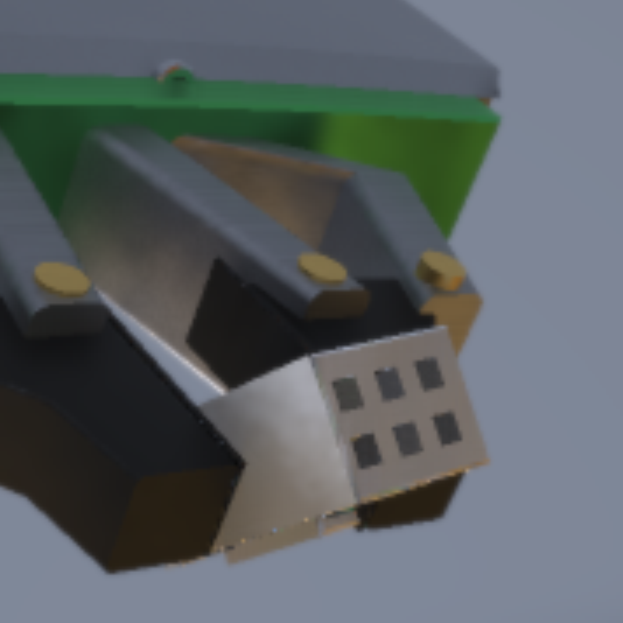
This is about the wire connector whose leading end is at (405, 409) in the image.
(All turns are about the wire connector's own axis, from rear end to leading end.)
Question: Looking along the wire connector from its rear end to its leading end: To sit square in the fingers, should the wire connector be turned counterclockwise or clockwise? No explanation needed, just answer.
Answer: Counterclockwise

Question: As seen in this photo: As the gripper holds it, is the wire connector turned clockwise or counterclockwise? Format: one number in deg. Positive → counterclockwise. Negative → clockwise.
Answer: 7

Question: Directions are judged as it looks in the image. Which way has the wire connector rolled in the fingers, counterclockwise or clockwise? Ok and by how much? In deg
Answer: 7° counterclockwise
